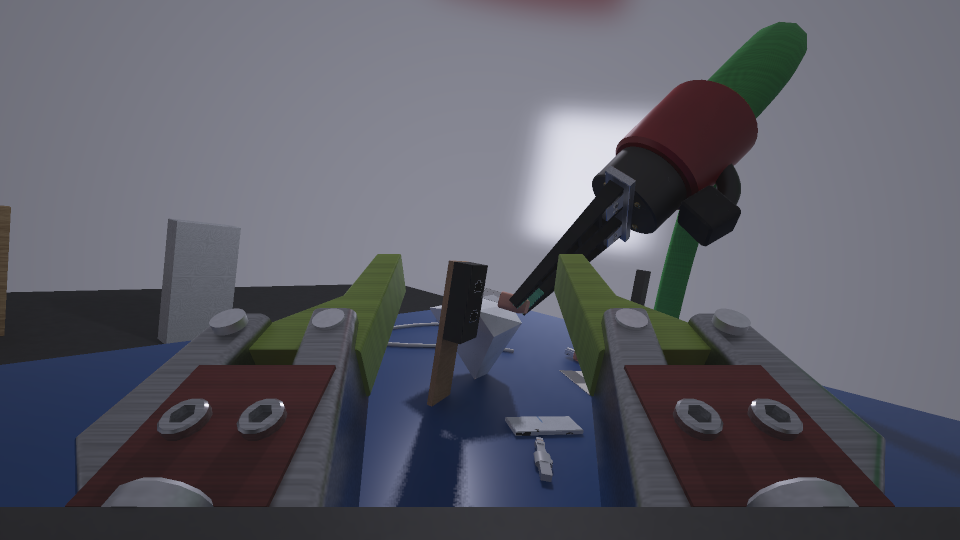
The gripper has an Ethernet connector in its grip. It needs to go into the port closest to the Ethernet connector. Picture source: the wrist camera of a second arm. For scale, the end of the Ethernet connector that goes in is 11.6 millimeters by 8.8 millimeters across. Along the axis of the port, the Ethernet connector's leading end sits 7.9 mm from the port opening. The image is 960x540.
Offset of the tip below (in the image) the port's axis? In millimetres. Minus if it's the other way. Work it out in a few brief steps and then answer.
Tip at x=484, y=294, port at x=478, y=287
Gap along the axis ≈ 7.9 mm
Pushed straight in, it lands at x=476, y=292
Its miss has a component of 5.5 px down in the image
Scale that way ≈ 1.21 px/mm
Offset = 5.5 / 1.21 = 4.5 mm
Answer: 4.5
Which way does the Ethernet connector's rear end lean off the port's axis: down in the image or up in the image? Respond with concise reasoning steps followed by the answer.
Tip at x=484, y=294
30 mm back along its center line: x=519, y=304
If it were straight, that would be at x=519, y=302
The difference has a component of 2.4 px down in the image
At about 1.28 px/mm, that's 2.4 / 1.28 = 1.9 mm
Its rear end leans asin(1.9 / 30) = 4° that way, so its tip points up in the image
Answer: Down
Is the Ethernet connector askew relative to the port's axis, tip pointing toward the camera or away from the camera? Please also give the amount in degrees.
Toward, 3 degrees
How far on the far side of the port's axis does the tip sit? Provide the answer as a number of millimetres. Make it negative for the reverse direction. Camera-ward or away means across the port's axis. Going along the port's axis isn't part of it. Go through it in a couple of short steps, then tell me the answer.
Tip at x=484, y=294, port at x=478, y=287
Gap along the axis ≈ 7.9 mm
Pushed straight in, it lands at x=476, y=292
Its miss has a component of 1.1 px toward the camera
Scale that way ≈ 0.49 px/mm
Offset = 1.1 / 0.49 = 2.2 mm
Answer: -2.2
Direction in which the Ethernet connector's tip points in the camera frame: [-0.90, -0.24, 0.37]
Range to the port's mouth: 28.5 cm
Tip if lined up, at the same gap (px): x=486, y=289
